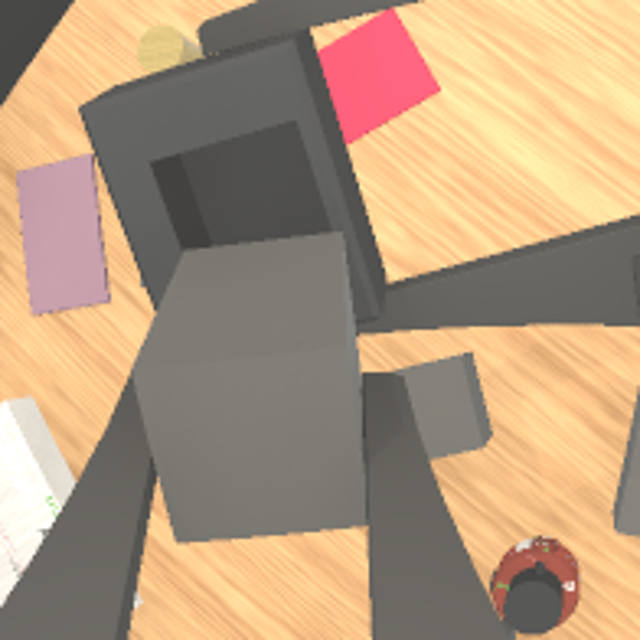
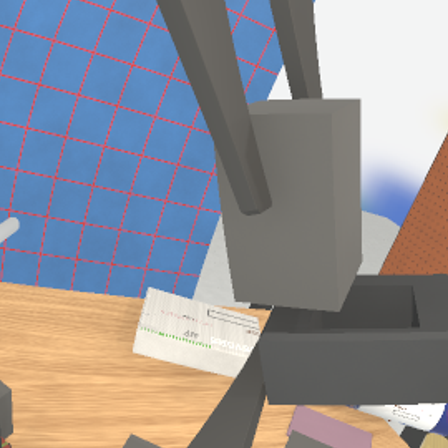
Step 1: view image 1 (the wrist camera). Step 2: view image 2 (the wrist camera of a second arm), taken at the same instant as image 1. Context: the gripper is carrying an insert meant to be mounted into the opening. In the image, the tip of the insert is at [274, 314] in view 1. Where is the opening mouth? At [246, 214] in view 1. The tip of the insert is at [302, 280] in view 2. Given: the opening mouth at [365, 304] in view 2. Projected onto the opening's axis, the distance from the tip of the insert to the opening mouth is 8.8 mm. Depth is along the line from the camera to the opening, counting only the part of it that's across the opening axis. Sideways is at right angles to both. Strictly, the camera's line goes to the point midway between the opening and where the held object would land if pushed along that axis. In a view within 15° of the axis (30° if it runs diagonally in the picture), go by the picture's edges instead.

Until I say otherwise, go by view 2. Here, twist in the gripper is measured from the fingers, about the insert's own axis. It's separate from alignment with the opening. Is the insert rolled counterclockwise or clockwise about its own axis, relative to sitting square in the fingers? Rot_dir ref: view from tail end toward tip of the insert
Counterclockwise
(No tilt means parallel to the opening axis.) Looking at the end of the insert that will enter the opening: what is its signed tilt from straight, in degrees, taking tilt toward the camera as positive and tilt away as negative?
-6.3°
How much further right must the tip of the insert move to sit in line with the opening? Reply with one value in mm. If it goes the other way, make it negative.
18.7
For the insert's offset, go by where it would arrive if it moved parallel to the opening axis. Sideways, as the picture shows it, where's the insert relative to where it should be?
Too far left
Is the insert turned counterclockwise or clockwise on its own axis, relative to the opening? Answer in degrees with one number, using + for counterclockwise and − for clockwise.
-9.8
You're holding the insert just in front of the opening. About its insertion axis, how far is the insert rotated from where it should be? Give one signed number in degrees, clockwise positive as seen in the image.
+9.8°
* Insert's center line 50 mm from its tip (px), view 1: [256, 447]
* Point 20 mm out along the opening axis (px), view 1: [224, 250]
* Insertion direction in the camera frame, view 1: [0.06, -0.32, 0.95]
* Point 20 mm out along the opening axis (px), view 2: [363, 242]
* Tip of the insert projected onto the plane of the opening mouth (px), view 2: [304, 307]
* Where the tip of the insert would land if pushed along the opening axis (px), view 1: [281, 296]
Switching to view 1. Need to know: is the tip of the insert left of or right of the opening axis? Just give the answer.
Right
